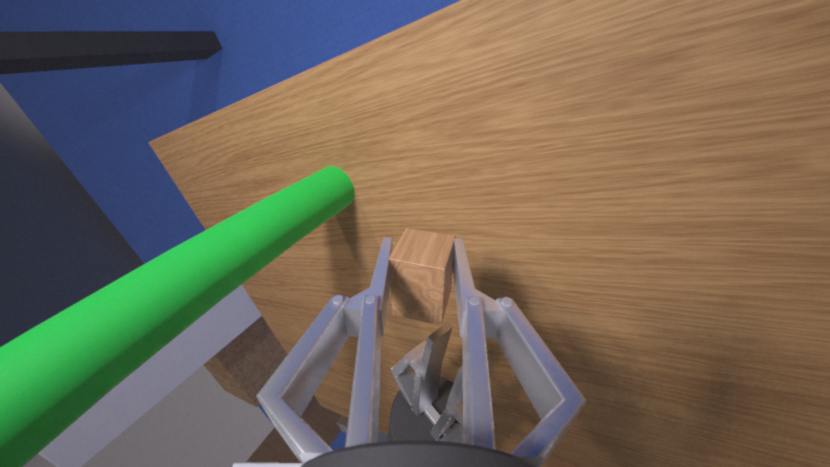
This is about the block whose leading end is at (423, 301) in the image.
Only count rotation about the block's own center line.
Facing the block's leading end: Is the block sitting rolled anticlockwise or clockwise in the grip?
anticlockwise

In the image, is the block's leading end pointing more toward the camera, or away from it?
away

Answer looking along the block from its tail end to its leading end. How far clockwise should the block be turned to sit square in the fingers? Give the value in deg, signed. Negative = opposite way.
-15
